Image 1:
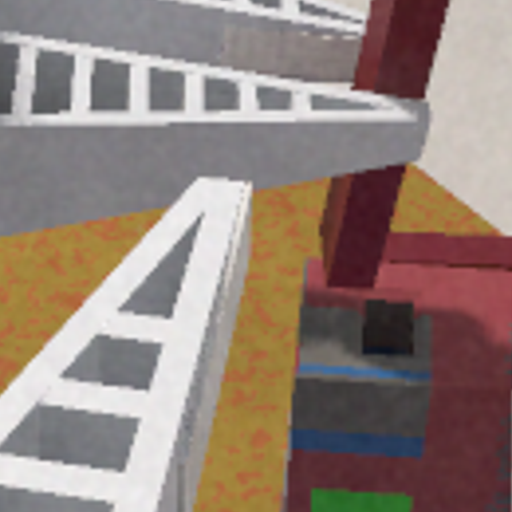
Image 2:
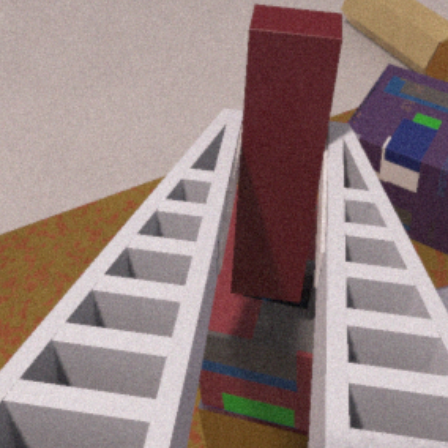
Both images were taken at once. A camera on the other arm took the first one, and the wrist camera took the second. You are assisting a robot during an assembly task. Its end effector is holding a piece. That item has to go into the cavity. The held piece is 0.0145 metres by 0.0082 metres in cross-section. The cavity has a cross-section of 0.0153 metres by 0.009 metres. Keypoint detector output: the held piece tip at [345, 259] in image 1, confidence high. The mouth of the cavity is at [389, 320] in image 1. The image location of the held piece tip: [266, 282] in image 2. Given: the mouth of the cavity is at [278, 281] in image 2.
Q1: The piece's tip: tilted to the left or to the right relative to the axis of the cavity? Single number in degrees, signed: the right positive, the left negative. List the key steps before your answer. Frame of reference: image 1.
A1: Tip at [345, 259]
50 mm back along its center line: [403, 24]
If it were straight, that would be at [365, 6]
The difference has a component of 39.9 px to the right
At about 6.49 px/mm, that's 39.9 / 6.49 = 6.1 mm
Its top leans asin(6.1 / 50) = 7° that way, so its tip points to the left
Answer: -7
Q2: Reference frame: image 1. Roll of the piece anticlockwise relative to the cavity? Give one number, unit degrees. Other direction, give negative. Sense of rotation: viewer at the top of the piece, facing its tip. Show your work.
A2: Across its tip, its midline runs from [322, 258] to [368, 261]
Matched to the cavity, that would run from [322, 255] to [368, 263]
So it's rolled about 8° anticlockwise
Answer: +8
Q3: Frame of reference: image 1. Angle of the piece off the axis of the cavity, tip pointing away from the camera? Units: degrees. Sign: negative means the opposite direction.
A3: +5
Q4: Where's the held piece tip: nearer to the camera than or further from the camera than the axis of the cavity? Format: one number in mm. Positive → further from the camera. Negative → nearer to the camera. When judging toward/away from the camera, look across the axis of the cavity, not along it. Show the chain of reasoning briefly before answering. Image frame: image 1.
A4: Image 1: tip at [345, 259], cavity at [389, 320]
Image 2: tip at [266, 282], cavity at [278, 281]
Let g be the gap along the axis, d the offset away from image 1's camera, and s the offset to the right in image 1
s ≈ -8.6 mm
In image 1 it looks 9.7 mm out along the axis: 0.76 g + 0.65 d + 0.01 s = 9.7
In image 2 it looks -2.5 mm across the axis (right is positive): -0.96 d + 0.29 s = -2.5
Solving: g = 12.9 mm, d = 0.0 mm
Answer: 0.0
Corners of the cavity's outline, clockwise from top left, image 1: [365, 291], [414, 295], [414, 350], [362, 347]
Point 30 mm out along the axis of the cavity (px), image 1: [403, 183]
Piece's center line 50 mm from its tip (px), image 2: [288, 93]
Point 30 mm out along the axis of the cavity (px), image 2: [275, 199]
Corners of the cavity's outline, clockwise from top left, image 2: [252, 259], [314, 272], [307, 305], [242, 292]
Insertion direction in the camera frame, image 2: [0.05, 0.76, 0.64]
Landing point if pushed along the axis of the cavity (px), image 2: [268, 314]
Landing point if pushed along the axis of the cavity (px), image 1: [341, 316]
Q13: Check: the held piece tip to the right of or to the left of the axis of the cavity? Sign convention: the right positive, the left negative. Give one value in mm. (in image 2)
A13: -2.6
